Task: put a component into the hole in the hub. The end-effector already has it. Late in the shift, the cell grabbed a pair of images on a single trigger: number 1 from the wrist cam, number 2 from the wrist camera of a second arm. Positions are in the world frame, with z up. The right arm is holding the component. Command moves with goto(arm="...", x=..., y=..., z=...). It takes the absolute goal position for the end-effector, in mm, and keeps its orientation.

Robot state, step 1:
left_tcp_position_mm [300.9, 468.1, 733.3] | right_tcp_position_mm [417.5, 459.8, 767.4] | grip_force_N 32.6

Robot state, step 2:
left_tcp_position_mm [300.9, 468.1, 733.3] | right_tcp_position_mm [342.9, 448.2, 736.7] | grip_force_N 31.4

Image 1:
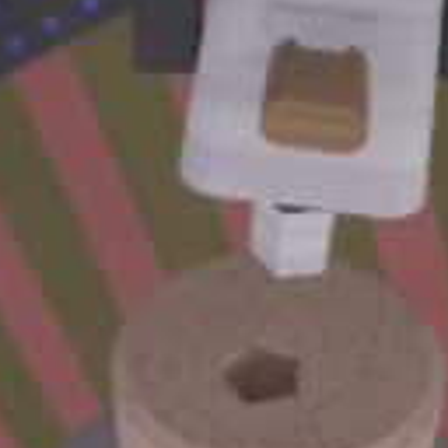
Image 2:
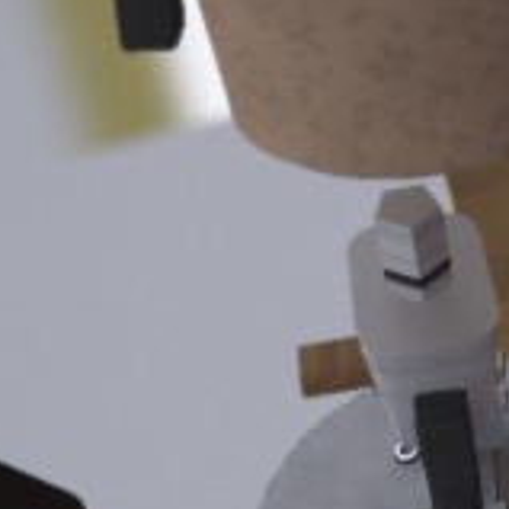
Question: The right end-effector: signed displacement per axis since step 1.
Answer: [-74.6, -11.6, -30.7]
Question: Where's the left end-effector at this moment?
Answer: [300.9, 468.1, 733.3]
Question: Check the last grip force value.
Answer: 31.4 N
